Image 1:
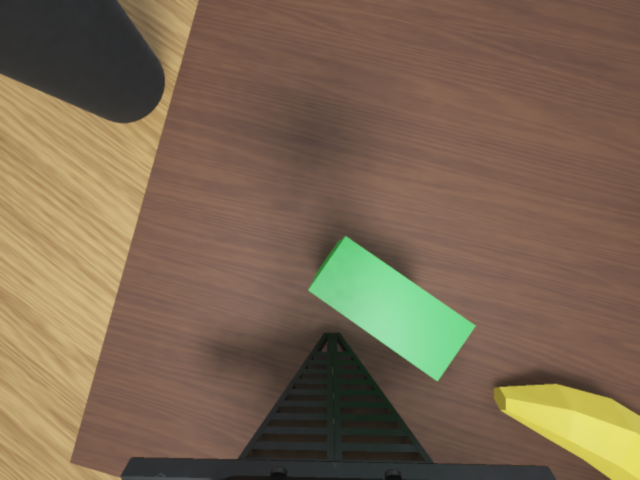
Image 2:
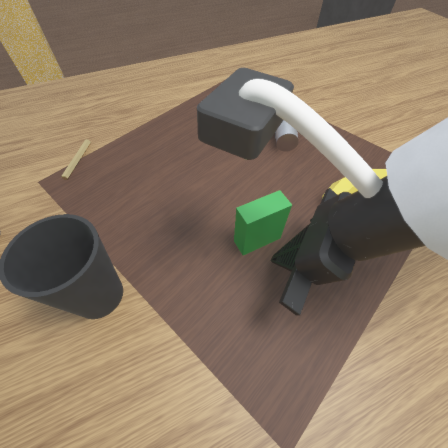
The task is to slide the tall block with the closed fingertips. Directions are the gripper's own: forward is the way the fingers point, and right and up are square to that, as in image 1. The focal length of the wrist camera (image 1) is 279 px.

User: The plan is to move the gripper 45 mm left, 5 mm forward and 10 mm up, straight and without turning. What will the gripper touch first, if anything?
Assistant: Nothing
